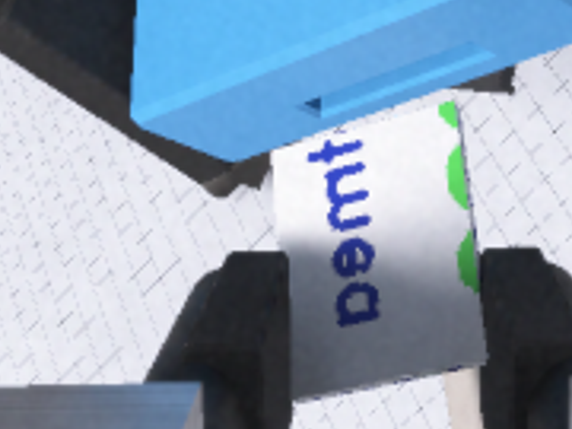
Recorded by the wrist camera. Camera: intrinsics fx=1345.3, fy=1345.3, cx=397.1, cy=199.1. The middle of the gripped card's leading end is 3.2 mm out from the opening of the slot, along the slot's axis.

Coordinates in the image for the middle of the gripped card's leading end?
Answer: [364, 128]

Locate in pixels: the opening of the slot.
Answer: [391, 82]

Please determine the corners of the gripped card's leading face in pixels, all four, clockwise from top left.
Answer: [271, 149], [453, 99], [459, 106], [279, 155]

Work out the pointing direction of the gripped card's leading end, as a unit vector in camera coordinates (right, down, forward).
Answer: [-0.10, -0.91, 0.41]

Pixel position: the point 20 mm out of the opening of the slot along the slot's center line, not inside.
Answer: [393, 243]

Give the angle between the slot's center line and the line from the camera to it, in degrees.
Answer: 65

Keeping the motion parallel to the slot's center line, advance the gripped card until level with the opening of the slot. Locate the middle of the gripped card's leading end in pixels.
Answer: [363, 104]

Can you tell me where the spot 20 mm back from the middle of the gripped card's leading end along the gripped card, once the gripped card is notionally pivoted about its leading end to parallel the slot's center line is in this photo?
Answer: [365, 287]

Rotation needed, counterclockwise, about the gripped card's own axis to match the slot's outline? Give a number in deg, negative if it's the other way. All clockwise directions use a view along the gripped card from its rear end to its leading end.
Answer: +17

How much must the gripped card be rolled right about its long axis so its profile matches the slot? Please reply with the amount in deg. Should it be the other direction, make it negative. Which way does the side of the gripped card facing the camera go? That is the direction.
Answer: -17

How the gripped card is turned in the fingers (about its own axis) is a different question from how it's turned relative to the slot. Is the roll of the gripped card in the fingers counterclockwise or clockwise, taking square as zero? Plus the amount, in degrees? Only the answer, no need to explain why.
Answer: 22 degrees counterclockwise

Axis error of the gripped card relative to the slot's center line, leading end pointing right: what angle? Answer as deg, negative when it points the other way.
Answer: -5

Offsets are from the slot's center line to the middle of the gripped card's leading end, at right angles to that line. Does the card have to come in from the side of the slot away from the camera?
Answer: Yes

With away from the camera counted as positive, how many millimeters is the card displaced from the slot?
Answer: 6 mm

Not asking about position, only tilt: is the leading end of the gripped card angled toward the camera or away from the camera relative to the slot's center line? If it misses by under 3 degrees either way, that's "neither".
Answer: away

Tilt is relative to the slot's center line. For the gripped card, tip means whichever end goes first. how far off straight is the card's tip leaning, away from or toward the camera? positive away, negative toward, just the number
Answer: +4°

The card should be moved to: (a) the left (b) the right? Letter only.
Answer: b
